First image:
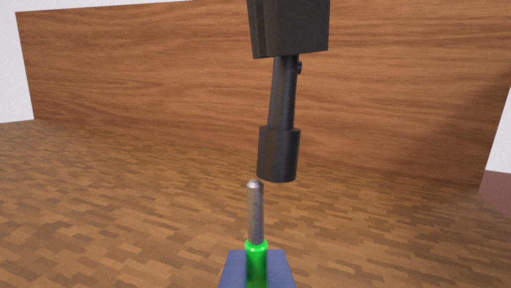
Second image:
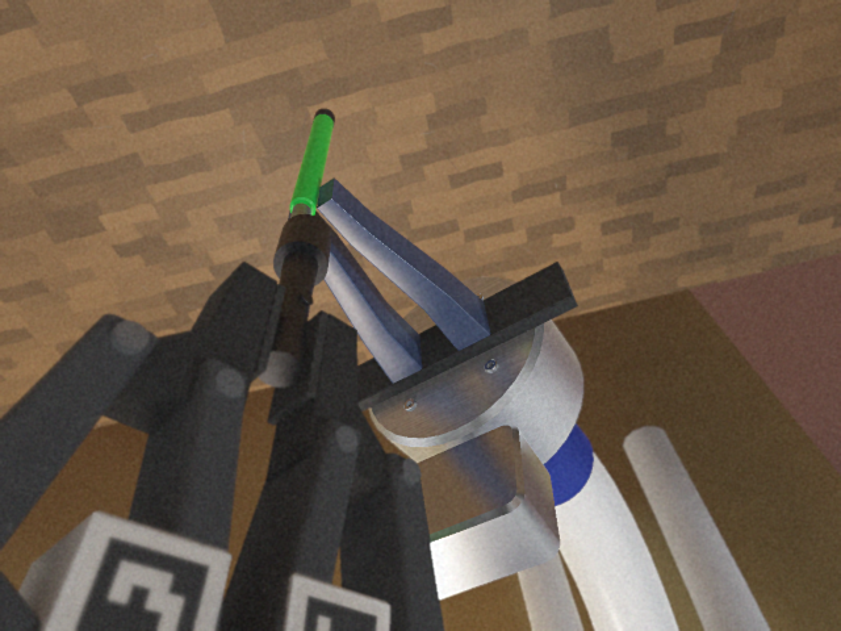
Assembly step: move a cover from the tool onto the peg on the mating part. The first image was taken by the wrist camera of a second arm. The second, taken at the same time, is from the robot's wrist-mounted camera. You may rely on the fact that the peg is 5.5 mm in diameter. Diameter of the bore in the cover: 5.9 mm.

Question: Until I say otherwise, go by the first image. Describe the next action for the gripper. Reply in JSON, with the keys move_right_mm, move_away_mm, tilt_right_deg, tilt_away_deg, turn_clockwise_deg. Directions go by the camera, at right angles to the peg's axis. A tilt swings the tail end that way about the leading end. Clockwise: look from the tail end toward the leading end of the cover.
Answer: {"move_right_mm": -6.4, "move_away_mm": -1.9, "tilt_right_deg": -5, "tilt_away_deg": -4, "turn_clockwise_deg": 0}
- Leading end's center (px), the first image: (275, 176)
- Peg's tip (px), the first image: (255, 180)
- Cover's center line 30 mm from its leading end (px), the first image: (284, 78)
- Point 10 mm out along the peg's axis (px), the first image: (254, 149)
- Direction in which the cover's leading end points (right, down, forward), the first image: [-0.07, 0.98, 0.19]
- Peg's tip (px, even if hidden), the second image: (292, 251)
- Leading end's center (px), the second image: (306, 236)
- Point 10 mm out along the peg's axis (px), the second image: (286, 273)
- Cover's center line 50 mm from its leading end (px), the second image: (281, 357)
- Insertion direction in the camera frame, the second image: [-0.03, -0.64, 0.77]
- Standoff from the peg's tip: 0.8 mm
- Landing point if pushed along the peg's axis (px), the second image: (307, 234)
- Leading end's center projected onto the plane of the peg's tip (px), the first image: (275, 178)
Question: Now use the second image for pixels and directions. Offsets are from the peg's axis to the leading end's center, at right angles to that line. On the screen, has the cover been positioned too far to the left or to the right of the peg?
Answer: It has been positioned too far to the right.
